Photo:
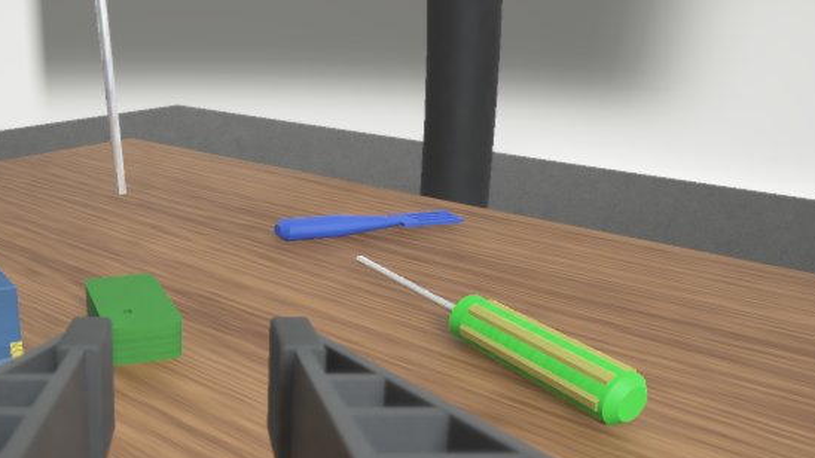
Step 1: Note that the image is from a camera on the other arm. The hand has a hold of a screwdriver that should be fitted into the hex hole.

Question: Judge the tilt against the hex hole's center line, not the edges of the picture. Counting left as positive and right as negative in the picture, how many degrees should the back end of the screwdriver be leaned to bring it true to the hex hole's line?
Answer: -4°

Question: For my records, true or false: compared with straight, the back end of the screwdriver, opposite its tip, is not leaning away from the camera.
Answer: False

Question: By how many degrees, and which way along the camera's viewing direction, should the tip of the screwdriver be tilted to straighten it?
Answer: 2° away from the camera

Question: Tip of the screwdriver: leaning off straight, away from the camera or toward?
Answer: Toward

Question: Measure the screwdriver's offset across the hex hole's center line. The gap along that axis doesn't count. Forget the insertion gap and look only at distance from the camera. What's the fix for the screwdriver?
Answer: Move it away from the camera.

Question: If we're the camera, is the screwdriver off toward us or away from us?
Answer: toward us

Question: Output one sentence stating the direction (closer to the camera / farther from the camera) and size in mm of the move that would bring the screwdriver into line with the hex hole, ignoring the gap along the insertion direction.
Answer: Move it 8 mm farther from the camera.
